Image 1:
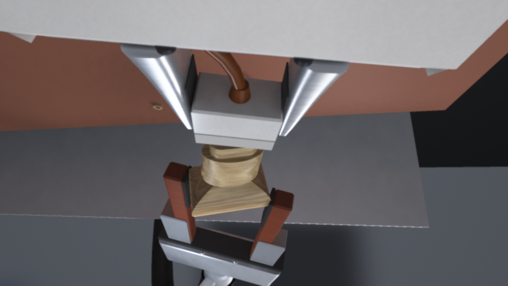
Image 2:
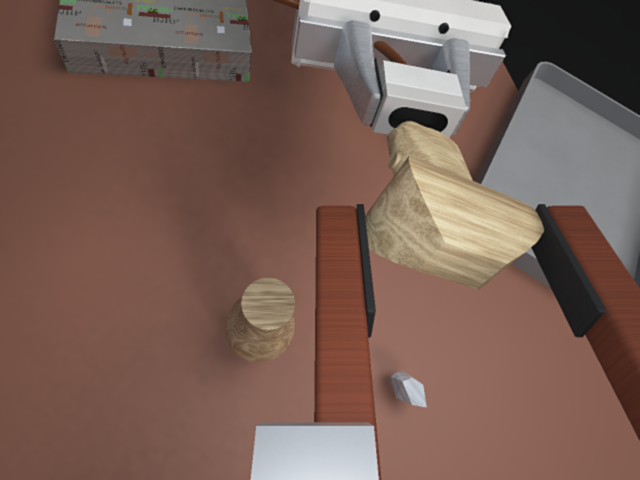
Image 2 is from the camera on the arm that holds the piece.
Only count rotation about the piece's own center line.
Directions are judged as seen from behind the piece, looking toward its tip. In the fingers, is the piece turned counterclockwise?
no
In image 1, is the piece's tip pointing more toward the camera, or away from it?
toward
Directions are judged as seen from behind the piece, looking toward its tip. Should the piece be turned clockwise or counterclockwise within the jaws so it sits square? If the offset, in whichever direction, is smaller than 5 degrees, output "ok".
counterclockwise
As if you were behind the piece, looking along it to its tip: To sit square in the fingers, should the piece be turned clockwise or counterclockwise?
counterclockwise
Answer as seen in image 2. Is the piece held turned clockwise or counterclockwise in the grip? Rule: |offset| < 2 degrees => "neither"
clockwise
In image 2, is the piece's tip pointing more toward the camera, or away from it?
away
